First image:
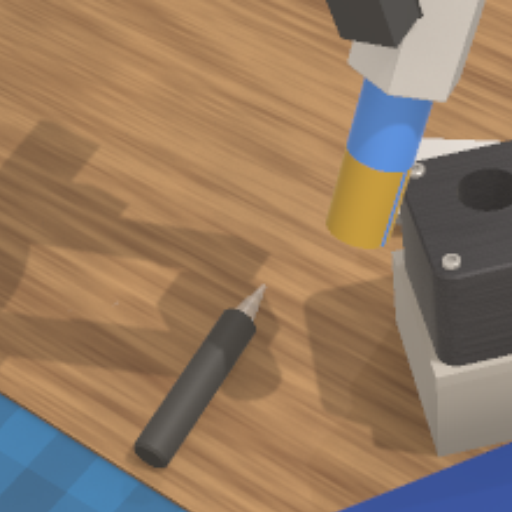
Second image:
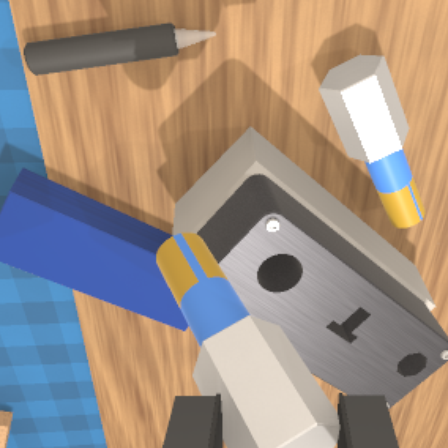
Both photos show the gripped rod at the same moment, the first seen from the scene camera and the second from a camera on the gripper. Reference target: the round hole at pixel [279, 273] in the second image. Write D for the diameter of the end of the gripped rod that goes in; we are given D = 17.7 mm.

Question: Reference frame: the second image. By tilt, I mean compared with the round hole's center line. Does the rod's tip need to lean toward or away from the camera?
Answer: It needs to lean away from the camera.
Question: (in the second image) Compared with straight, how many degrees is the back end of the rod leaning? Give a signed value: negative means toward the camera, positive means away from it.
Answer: +15°
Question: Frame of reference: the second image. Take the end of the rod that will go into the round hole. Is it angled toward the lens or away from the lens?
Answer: Toward the lens
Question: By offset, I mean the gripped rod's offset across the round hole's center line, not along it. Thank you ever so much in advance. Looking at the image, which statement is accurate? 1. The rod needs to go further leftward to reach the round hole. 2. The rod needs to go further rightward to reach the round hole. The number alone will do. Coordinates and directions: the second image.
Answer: 2
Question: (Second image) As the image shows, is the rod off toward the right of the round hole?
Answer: No
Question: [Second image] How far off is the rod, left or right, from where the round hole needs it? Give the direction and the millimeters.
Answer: 33.5 mm left
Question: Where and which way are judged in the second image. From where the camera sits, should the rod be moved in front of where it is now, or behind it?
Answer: behind
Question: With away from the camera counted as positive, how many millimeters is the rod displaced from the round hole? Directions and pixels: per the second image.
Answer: -23.3 mm
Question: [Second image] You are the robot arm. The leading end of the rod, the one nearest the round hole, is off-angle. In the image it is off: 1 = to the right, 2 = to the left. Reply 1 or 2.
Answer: 2
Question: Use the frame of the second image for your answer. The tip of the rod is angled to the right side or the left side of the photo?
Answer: It is angled to the left side.
